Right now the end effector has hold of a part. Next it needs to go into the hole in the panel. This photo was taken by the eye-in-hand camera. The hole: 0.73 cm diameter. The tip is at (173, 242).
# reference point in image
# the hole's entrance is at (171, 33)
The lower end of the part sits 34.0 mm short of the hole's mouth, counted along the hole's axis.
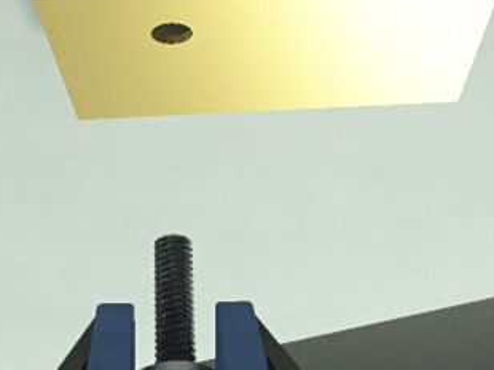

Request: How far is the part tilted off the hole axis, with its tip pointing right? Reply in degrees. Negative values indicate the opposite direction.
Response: 0

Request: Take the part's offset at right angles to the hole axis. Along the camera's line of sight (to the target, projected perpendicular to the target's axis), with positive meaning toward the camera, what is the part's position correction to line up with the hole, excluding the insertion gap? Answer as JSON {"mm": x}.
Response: {"mm": 4.2}

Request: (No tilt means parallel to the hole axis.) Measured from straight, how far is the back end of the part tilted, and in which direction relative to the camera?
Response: 8°, toward the camera

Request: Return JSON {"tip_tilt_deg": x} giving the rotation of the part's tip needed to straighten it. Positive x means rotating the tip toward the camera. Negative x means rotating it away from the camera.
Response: {"tip_tilt_deg": 8}

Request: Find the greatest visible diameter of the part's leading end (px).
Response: 38

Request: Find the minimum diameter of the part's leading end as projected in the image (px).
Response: 17

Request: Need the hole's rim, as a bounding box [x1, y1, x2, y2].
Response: [150, 22, 192, 44]

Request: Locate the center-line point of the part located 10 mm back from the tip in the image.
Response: (174, 310)

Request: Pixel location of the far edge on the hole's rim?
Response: (171, 44)

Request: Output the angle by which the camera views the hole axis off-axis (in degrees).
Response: 59

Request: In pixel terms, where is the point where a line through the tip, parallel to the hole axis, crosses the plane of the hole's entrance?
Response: (169, 45)
